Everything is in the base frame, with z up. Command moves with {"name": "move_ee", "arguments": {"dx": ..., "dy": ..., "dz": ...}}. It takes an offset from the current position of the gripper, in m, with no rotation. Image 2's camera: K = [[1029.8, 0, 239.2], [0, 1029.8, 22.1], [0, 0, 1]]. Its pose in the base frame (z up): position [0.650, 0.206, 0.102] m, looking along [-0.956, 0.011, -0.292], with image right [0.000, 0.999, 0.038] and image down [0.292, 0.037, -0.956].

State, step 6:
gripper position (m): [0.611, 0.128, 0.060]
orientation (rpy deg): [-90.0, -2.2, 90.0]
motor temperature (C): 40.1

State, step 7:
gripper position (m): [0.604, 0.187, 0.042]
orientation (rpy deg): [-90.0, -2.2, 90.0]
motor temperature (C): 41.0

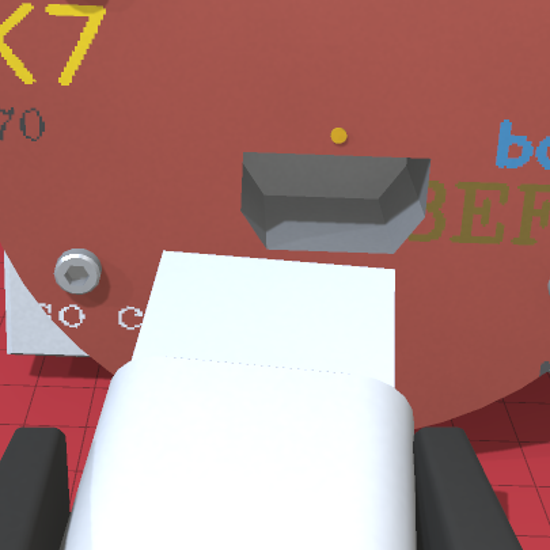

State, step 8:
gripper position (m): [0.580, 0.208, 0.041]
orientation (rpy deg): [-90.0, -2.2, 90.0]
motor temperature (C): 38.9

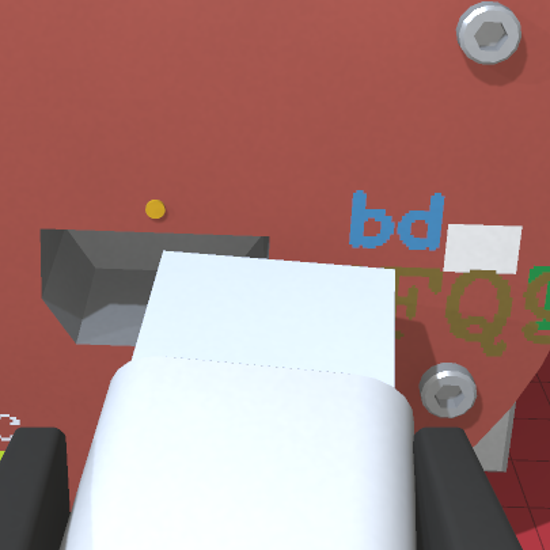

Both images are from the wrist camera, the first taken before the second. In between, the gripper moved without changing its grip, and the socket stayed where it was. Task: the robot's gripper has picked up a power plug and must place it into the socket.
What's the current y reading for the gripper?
0.208
